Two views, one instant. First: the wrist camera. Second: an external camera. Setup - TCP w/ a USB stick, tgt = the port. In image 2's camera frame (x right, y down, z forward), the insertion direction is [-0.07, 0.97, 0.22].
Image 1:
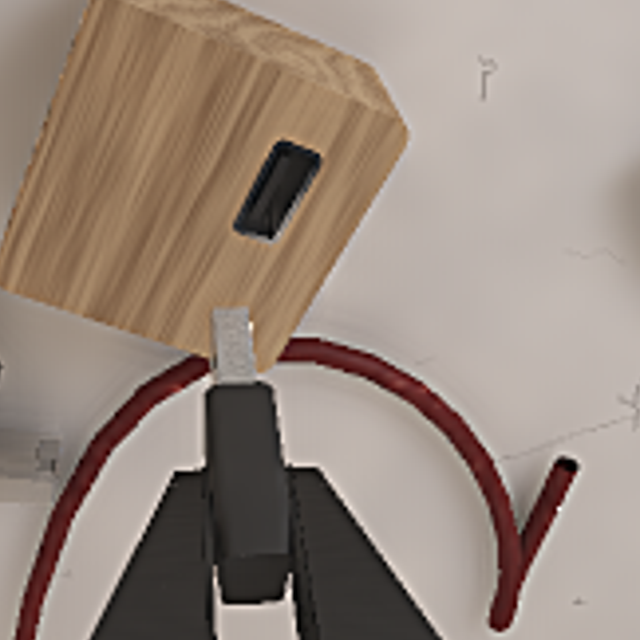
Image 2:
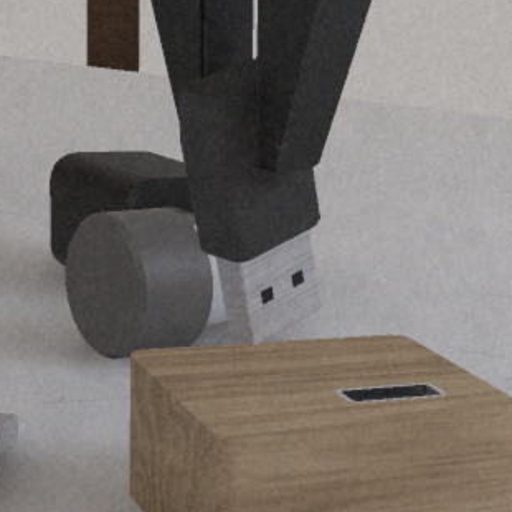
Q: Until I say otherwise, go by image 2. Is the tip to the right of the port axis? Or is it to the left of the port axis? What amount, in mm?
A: 15.1 mm left
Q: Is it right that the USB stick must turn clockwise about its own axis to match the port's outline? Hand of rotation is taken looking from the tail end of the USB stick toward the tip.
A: Yes
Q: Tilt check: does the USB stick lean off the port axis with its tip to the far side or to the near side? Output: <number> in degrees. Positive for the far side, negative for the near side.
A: +14
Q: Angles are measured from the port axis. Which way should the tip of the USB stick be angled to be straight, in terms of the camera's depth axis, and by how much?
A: Toward the camera, 14°
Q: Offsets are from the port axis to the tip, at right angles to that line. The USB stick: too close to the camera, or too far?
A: Too close
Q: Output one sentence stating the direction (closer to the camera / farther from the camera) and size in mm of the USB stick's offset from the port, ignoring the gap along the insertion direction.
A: The USB stick is 6.2 mm closer to the camera.
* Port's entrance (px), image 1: (276, 194)
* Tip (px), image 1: (228, 336)
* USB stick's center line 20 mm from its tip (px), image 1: (243, 474)
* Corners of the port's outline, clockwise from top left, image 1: (280, 144), (317, 159), (273, 240), (237, 227)
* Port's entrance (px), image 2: (391, 393)
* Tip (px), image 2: (276, 323)
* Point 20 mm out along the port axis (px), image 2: (398, 245)
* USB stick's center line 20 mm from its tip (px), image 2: (251, 176)
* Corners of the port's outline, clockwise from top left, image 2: (339, 391), (426, 384), (442, 394), (354, 401)
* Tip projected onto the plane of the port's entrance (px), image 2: (274, 402)
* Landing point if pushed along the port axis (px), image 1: (224, 292)
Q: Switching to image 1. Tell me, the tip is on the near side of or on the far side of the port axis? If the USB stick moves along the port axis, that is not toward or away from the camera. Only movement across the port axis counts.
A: Far side
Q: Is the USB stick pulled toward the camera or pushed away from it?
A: pushed
